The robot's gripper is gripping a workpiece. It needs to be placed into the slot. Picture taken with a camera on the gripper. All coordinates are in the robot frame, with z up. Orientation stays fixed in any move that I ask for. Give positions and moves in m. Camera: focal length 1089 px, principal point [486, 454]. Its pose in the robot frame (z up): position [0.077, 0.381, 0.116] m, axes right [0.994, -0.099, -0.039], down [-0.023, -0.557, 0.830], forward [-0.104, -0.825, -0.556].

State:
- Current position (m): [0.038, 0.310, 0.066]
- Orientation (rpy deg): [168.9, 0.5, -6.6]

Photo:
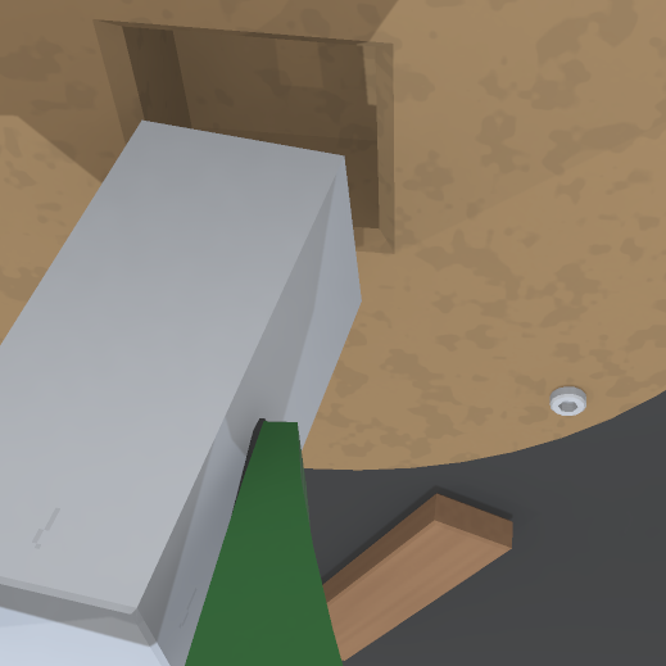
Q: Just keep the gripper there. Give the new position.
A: [0.038, 0.310, 0.066]

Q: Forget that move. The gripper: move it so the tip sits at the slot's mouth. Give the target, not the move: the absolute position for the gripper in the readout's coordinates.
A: [0.039, 0.315, 0.063]
